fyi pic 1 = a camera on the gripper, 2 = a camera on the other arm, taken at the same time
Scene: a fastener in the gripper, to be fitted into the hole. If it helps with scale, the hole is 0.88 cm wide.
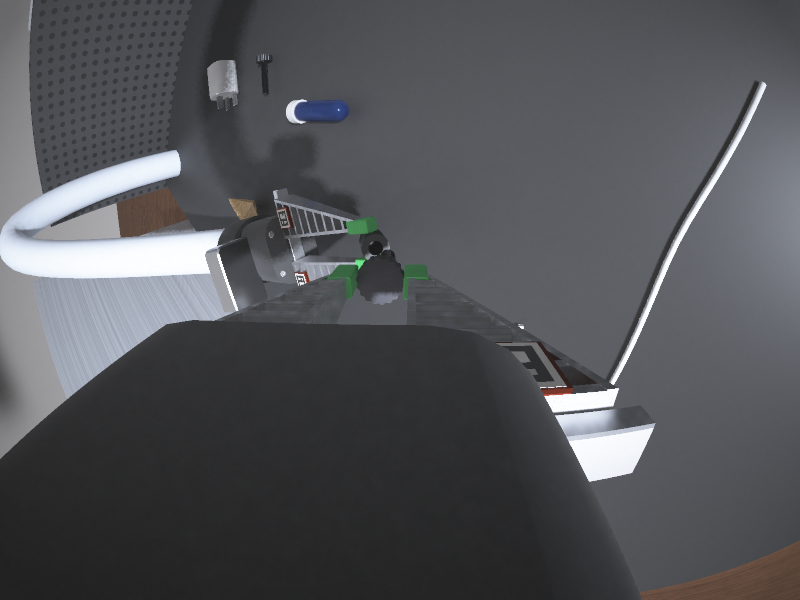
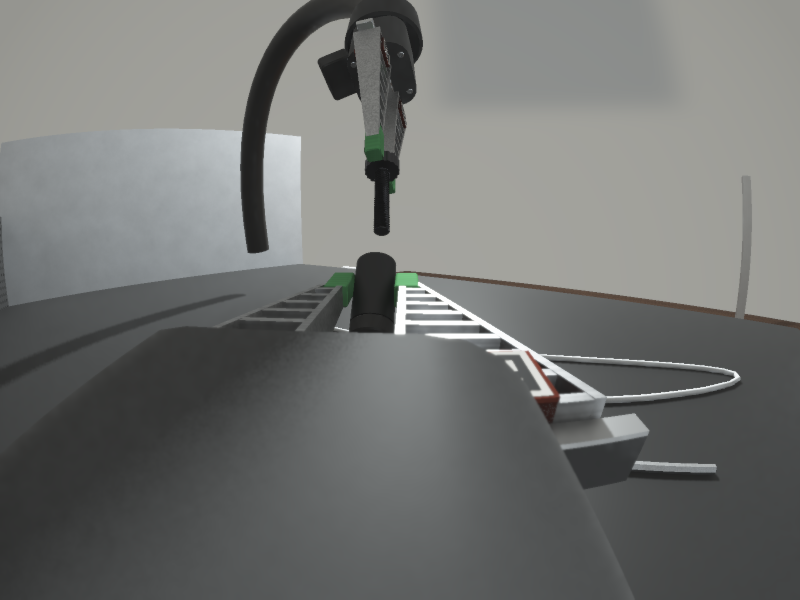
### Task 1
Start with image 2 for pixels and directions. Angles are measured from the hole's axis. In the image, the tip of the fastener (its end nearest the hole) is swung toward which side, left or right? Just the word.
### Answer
right
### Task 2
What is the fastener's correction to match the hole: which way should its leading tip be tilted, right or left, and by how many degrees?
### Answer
Left, 3 degrees
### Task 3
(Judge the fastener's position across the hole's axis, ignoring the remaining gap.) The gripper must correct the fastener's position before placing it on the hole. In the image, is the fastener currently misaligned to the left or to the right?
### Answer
To the right
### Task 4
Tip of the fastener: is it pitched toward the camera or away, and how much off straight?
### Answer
Away, 10°
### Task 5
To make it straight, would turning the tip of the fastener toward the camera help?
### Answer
Yes
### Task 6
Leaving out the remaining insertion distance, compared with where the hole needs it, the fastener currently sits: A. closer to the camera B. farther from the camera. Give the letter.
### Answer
B
